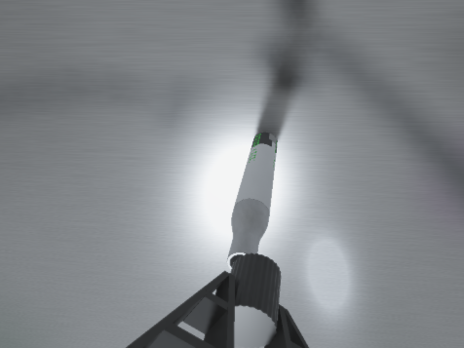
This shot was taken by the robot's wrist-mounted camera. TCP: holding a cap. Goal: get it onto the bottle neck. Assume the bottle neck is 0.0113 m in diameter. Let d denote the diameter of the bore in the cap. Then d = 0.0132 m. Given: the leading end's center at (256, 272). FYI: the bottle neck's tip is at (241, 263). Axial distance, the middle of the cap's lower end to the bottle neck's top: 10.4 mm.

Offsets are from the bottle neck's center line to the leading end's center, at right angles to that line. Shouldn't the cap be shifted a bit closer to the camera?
No

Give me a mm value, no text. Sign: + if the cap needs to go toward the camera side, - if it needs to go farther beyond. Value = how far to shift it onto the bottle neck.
-9.2

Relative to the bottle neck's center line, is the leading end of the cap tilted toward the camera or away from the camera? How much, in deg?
away, 1°
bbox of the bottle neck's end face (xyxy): [226, 252, 255, 274]
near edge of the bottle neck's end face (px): (243, 252)
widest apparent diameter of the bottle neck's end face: 30 px
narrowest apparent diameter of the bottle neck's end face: 22 px
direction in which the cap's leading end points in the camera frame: [0.12, -0.33, 0.93]
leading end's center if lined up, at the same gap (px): (236, 288)
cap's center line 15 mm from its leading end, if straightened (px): (250, 318)
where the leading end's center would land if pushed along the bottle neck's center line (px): (259, 248)
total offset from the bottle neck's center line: 10.9 mm
